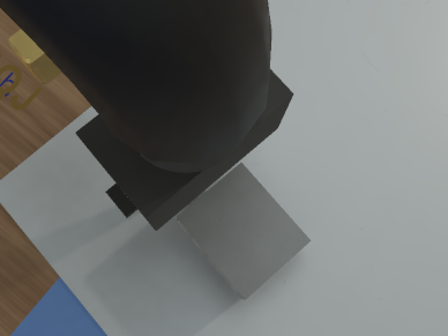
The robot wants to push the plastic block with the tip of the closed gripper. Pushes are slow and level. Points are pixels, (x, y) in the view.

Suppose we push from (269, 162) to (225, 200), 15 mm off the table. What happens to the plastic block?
It slides, and turns counterclockwise by about 25° (seen from above).
